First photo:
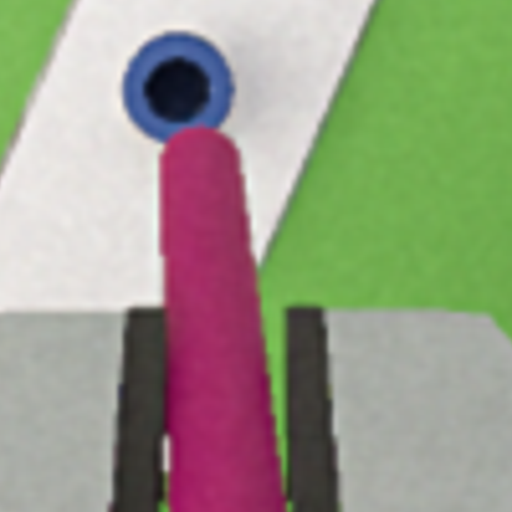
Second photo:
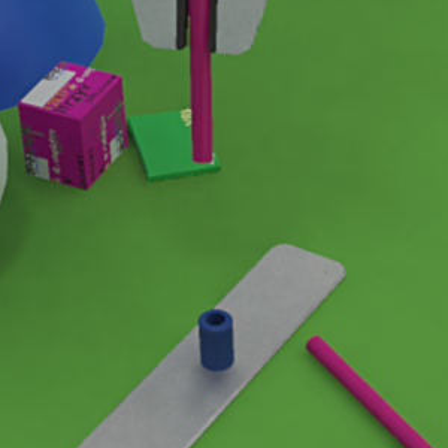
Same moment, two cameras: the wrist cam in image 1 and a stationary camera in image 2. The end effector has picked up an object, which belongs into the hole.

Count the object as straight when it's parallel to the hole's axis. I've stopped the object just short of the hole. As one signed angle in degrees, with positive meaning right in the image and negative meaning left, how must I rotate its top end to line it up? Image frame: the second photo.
-2°
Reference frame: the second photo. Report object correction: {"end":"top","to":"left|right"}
{"end":"top","to":"left"}
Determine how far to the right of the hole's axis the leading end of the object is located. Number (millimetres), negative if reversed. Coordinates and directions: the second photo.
-1.1
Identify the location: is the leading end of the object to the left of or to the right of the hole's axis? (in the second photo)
Left
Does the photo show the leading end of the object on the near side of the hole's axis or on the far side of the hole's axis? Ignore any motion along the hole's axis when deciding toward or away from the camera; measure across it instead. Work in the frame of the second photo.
Far side
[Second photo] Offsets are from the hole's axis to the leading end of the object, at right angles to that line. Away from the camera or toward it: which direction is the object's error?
Away from the camera.
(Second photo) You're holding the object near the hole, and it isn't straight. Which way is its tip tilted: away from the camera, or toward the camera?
toward
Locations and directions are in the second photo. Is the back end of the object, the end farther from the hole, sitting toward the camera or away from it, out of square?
Away from it
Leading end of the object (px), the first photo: (200, 166)
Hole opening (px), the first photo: (177, 90)
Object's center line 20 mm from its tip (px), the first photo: (212, 322)
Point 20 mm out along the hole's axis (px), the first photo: (175, 105)
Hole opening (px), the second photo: (215, 319)
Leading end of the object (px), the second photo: (202, 160)
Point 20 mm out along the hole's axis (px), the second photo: (212, 249)
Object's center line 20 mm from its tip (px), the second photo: (200, 67)
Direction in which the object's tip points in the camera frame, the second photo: [-0.04, 0.90, 0.44]
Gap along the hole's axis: 42.1 mm
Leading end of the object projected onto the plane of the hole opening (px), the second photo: (210, 312)
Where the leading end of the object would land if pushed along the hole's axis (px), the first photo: (199, 119)
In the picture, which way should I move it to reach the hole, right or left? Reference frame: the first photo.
left
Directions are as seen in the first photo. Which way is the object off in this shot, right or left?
It's off to the right.
